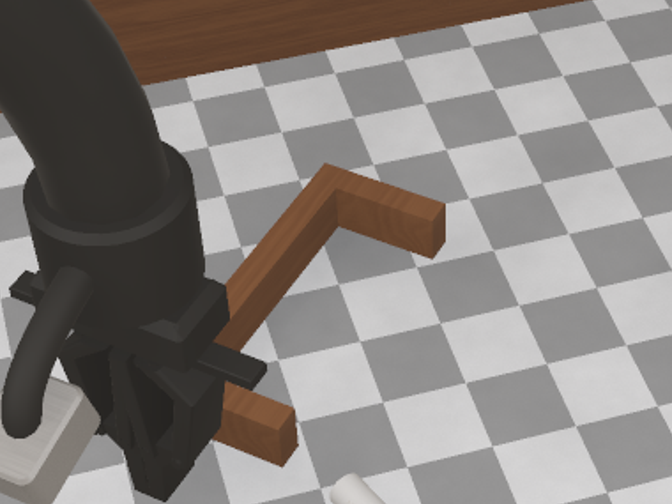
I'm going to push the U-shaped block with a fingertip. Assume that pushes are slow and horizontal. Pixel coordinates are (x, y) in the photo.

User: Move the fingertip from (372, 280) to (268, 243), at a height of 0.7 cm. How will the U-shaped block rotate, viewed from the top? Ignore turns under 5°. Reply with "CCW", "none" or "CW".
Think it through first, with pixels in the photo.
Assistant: In the photo, it goes mostly left.
The center of mass is at (280, 297). Projected to the push's height, it's at (281, 305).
The push's line passes above the center of mass.
Pushing left, above the center of mass, turns it counterclockwise.
Answer: CCW
